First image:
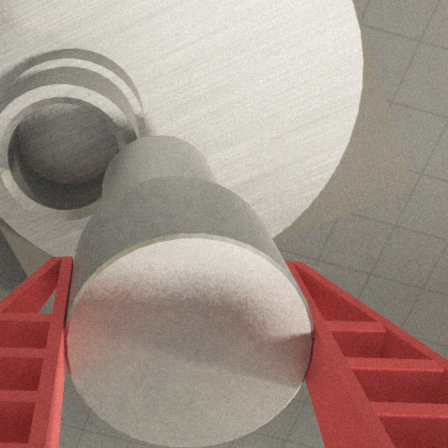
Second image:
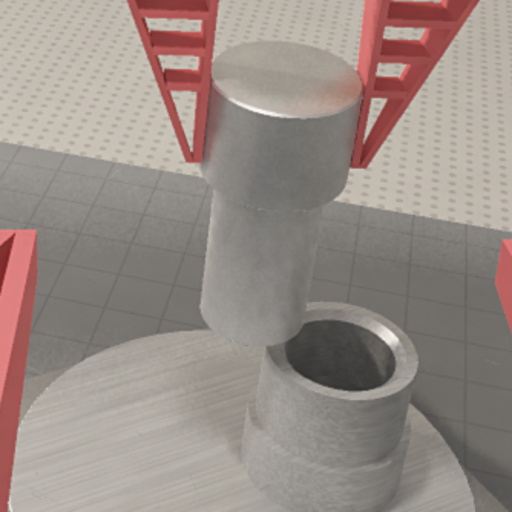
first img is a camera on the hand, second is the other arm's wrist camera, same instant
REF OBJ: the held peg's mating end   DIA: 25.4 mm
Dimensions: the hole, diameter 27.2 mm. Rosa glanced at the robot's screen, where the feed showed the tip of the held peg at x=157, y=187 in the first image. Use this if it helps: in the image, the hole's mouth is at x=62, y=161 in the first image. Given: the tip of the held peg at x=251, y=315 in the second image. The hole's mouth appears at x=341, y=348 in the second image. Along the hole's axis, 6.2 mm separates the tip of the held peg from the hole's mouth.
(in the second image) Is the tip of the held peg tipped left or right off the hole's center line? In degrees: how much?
0°
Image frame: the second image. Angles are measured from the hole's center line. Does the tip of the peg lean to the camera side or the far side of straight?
It leans to the far side, by 2°.
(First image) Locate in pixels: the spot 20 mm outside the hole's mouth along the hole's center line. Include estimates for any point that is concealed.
x=55, y=191
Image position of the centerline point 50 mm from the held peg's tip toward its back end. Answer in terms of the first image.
x=176, y=288
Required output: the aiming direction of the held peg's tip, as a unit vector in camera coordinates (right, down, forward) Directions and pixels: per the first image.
[0.05, -0.35, 0.94]
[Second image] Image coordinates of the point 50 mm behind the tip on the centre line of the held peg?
x=276, y=144
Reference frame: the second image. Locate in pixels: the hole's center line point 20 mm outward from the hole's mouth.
x=353, y=282
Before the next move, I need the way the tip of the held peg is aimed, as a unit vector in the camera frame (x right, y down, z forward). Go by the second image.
[-0.04, 0.85, 0.53]
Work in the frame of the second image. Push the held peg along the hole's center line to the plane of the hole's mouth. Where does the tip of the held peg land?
x=248, y=335
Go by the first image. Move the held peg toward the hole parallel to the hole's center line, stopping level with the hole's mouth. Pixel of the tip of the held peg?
x=156, y=177
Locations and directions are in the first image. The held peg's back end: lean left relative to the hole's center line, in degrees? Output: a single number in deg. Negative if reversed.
0
